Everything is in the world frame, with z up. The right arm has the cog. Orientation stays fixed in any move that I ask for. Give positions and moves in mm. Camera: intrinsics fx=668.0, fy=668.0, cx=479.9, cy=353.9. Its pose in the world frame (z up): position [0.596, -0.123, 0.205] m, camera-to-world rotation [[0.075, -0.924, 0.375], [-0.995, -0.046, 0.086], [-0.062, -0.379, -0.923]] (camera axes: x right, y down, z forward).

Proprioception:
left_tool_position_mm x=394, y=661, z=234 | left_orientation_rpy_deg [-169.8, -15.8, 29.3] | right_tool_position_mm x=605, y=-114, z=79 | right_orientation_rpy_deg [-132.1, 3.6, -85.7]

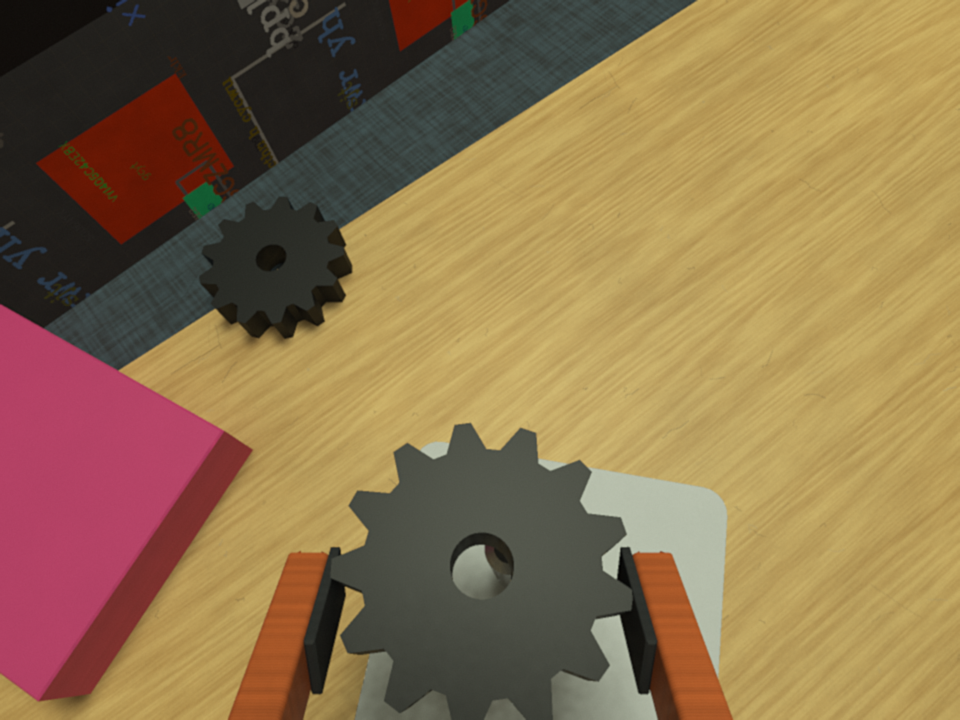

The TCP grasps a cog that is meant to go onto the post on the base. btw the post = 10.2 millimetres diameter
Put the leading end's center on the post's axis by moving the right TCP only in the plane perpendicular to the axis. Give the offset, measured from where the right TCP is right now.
x=6, y=-4, z=0
